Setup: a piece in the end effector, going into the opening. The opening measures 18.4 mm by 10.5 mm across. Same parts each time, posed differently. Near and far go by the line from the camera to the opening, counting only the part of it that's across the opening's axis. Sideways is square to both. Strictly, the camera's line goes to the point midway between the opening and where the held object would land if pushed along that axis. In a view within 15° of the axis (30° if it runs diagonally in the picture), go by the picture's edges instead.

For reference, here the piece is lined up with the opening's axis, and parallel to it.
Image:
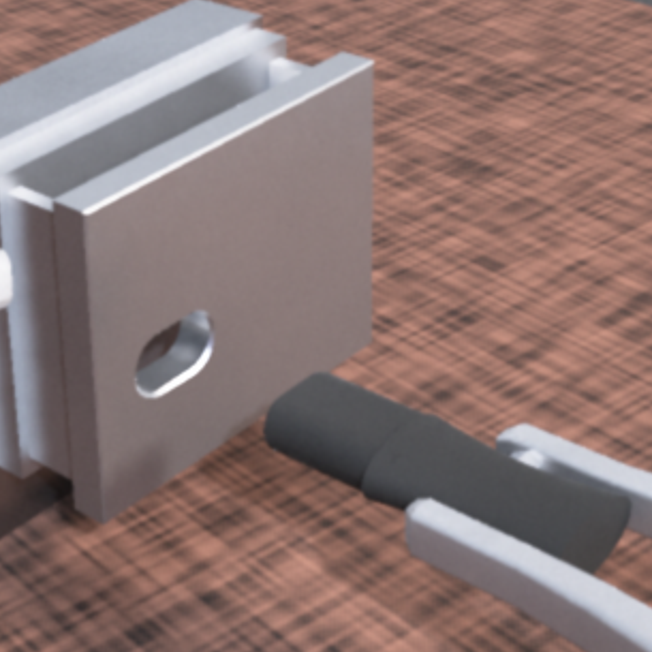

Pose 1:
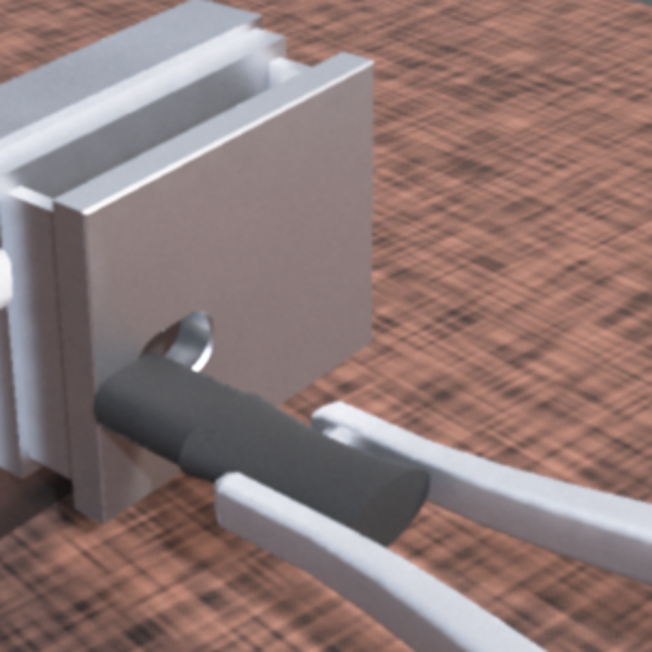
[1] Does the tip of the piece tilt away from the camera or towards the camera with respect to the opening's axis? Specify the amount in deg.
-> 0 degrees
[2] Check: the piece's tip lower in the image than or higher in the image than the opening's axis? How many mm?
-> Lower, 8.3 mm
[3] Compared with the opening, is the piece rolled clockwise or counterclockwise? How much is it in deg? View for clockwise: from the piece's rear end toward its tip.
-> 0 degrees
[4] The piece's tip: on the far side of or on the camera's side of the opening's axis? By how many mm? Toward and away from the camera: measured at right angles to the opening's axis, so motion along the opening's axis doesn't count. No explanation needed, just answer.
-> Camera's side, 8.1 mm
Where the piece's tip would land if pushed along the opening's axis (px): (127, 388)

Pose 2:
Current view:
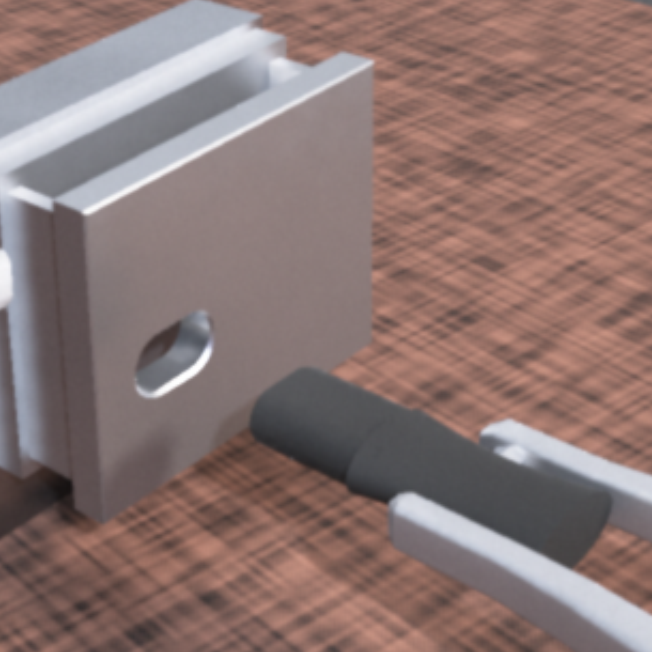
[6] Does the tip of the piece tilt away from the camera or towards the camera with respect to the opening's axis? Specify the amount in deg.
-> 0 degrees
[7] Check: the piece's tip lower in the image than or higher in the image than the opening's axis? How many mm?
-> 0.0 mm
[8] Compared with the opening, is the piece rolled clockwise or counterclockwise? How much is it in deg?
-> 0 degrees
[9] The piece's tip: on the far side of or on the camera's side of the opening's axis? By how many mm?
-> Far side, 0.4 mm
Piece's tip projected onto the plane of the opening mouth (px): (177, 354)

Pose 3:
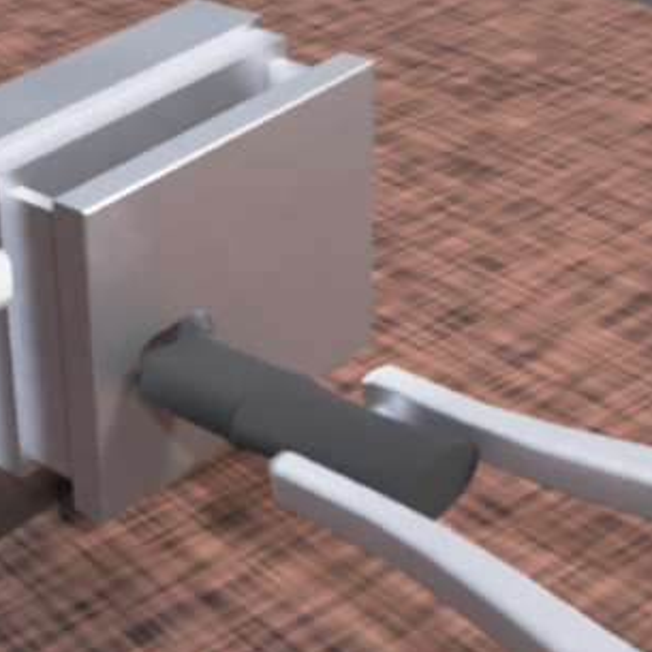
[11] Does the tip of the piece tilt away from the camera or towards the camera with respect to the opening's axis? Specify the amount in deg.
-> Towards, 2 degrees
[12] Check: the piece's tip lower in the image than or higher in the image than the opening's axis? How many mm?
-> Lower, 2.1 mm
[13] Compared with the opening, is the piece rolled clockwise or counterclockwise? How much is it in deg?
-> Clockwise, 4 degrees
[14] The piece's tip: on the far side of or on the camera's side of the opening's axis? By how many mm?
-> Camera's side, 2.5 mm
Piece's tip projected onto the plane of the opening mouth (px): (162, 362)

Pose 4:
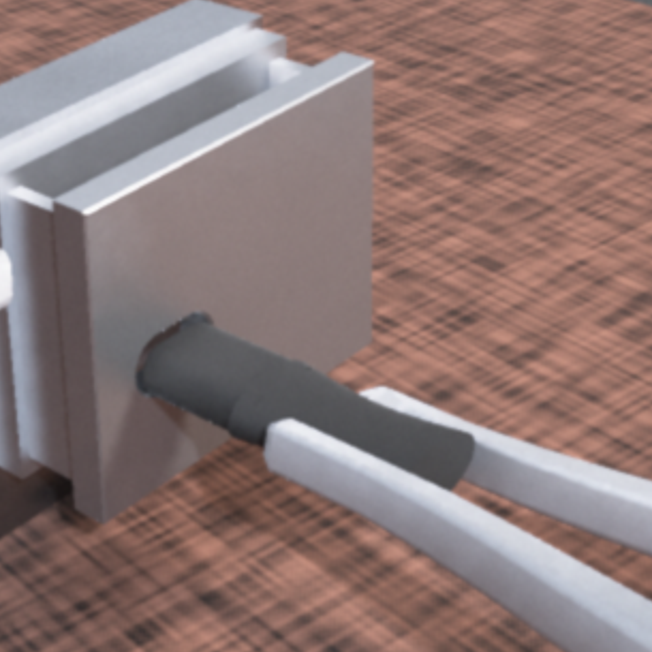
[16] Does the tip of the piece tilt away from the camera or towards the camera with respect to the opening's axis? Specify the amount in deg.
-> 0 degrees
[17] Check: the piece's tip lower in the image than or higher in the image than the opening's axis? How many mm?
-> Lower, 0.4 mm
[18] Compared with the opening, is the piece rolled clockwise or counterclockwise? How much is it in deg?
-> 0 degrees
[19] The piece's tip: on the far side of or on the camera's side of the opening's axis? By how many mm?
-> Far side, 0.2 mm
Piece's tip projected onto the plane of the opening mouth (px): (175, 356)

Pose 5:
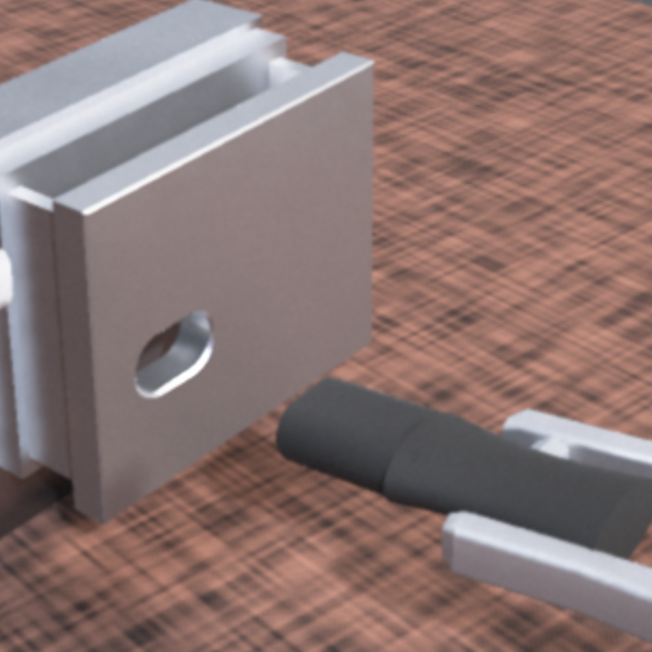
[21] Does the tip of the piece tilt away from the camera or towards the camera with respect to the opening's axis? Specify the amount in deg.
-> Towards, 1 degree
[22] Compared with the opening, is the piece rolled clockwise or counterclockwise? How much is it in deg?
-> 0 degrees
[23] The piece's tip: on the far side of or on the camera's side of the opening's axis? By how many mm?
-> Camera's side, 4.3 mm
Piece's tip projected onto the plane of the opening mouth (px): (160, 350)

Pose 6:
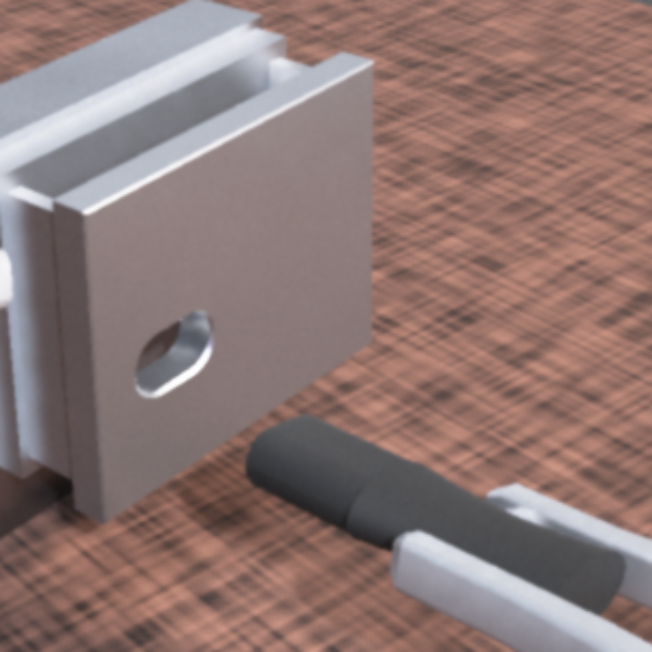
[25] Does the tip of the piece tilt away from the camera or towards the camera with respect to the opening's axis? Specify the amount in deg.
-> 0 degrees
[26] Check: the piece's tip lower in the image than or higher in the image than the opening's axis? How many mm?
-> Lower, 6.5 mm
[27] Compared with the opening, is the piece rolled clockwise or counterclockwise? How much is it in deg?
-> Clockwise, 13 degrees
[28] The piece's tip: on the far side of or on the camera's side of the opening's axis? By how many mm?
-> Camera's side, 8.4 mm
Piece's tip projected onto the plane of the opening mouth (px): (131, 378)

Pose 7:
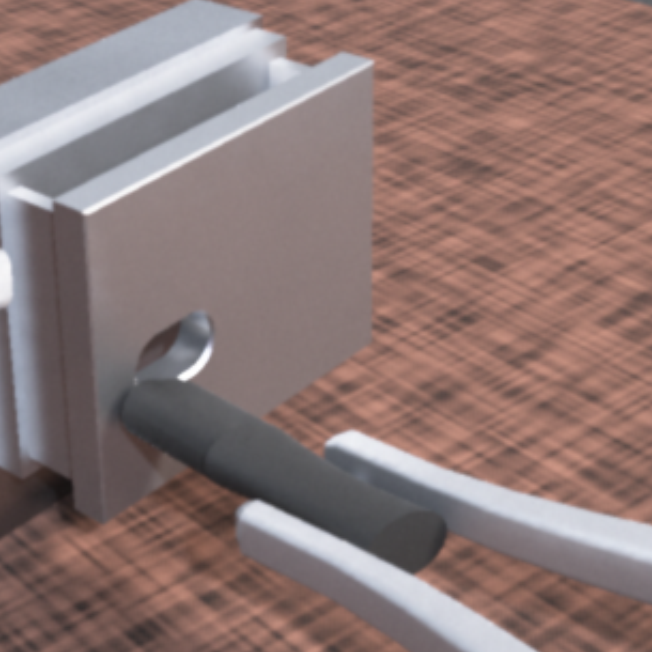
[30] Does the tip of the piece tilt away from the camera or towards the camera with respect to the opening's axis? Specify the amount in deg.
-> Away, 1 degree
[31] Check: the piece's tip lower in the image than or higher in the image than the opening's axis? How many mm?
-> Lower, 8.7 mm
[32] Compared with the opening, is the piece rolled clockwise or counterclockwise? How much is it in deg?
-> Clockwise, 24 degrees
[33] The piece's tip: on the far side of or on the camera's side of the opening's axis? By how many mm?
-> Camera's side, 1.9 mm
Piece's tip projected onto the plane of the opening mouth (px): (147, 399)
